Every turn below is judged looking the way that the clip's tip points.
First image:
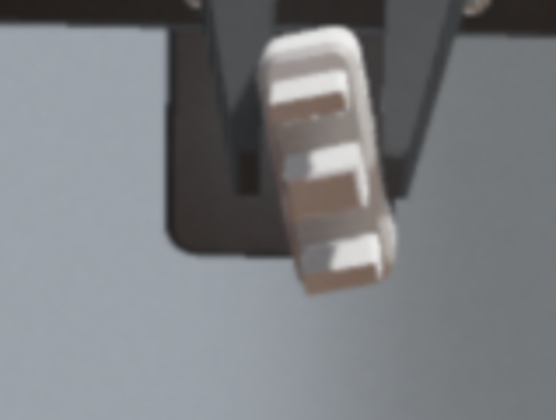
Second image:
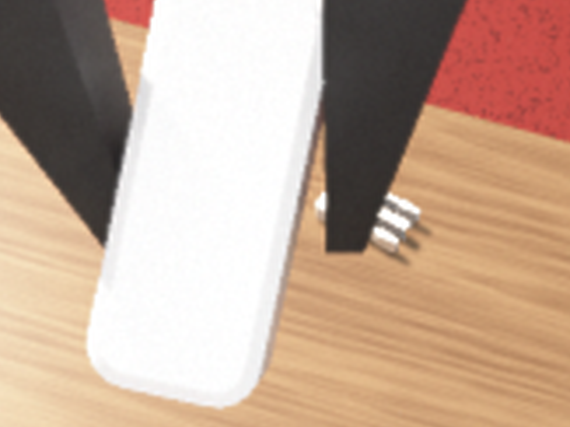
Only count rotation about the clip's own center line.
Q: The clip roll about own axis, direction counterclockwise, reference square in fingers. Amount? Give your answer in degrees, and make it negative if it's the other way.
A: -13

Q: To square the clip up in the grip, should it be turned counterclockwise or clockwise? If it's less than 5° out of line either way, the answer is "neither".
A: Counterclockwise
